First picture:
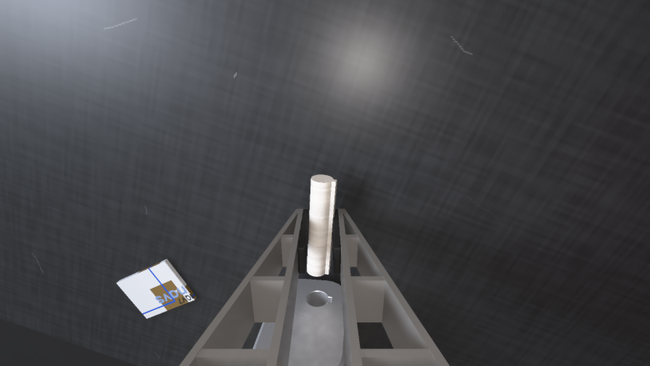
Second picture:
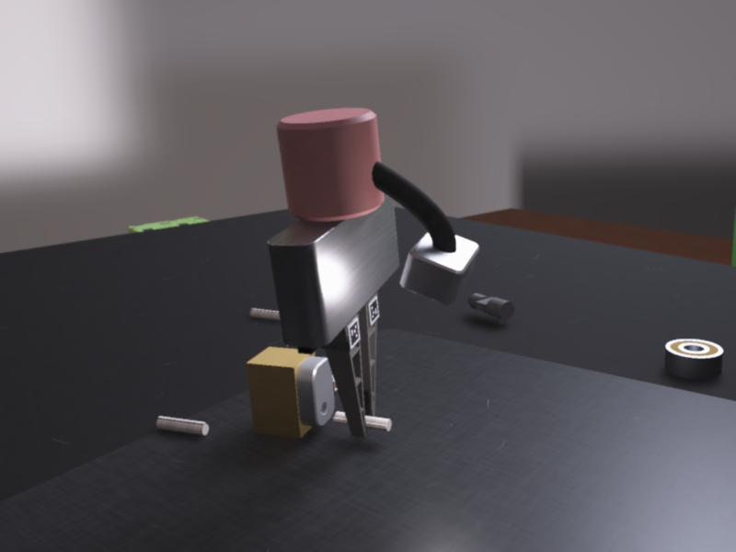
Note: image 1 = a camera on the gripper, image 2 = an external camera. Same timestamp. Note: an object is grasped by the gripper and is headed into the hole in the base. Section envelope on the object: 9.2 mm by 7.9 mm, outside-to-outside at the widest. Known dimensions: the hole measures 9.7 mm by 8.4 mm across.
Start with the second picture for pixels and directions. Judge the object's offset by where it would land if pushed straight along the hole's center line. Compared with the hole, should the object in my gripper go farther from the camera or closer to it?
It should go closer to the camera.
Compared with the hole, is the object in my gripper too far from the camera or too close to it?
It's too far from the camera.
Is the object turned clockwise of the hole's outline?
Yes.
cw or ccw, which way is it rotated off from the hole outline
cw
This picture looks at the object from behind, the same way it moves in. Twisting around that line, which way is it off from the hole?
Clockwise.
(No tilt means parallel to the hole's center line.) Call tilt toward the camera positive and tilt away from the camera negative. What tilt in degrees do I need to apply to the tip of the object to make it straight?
+3°
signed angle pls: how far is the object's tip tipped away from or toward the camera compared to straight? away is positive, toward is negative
+3°
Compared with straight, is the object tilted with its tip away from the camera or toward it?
It's tilted with its tip away from the camera.
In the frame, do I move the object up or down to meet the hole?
up
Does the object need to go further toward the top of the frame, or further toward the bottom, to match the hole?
Further toward the top
